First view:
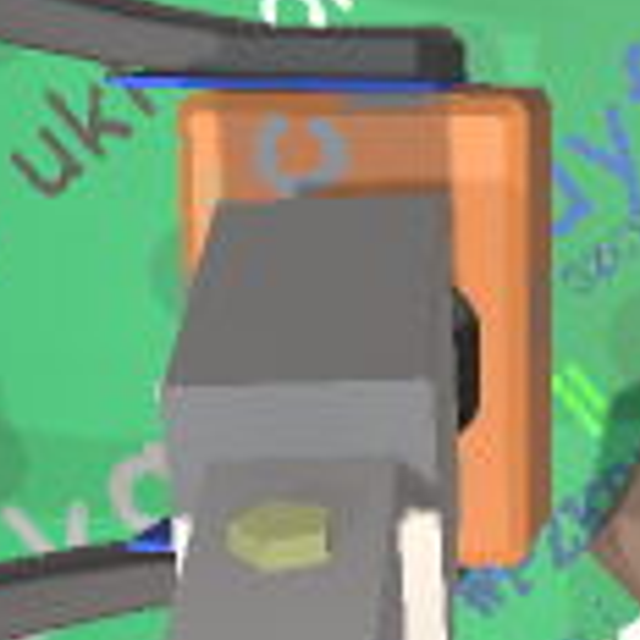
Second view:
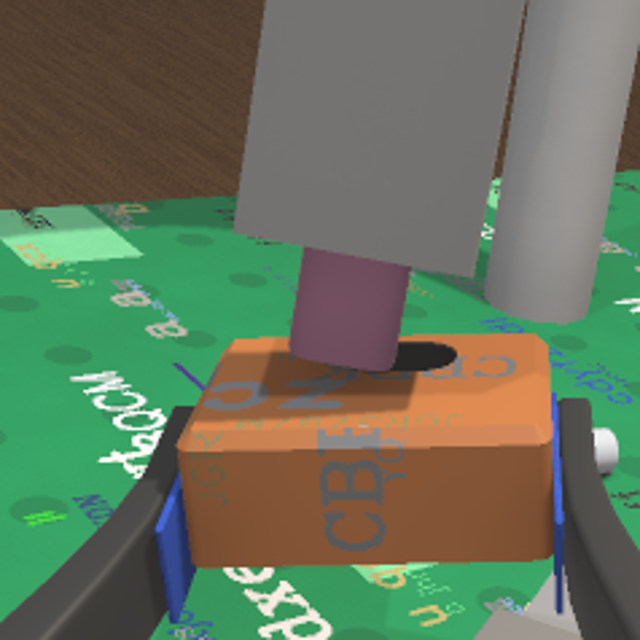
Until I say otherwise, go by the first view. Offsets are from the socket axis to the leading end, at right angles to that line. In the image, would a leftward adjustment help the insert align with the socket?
No

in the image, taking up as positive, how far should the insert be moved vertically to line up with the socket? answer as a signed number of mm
-6.1 mm

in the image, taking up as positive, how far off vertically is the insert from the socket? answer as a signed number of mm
+6.1 mm

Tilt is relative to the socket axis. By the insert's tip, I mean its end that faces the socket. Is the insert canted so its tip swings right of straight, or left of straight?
Left

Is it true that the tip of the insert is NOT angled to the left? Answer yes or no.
no

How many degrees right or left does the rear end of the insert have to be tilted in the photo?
8° left.

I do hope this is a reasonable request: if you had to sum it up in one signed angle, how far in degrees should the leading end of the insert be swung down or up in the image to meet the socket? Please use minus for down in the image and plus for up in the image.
-12°

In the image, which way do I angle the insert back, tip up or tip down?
Tip down
